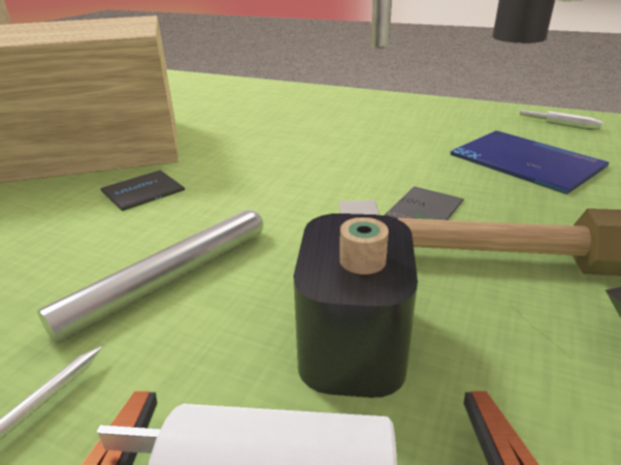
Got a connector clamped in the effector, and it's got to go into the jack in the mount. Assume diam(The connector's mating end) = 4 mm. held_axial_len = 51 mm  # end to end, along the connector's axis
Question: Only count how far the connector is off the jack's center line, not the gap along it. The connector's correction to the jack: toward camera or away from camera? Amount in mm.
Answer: Away from camera, 3.6 mm.
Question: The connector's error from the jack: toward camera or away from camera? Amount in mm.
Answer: Toward camera, 3.6 mm.
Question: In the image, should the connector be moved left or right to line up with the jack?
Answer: Left
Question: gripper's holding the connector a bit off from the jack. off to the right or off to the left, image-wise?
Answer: to the right
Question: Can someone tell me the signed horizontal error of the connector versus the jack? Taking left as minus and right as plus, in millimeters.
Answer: +1.5 mm
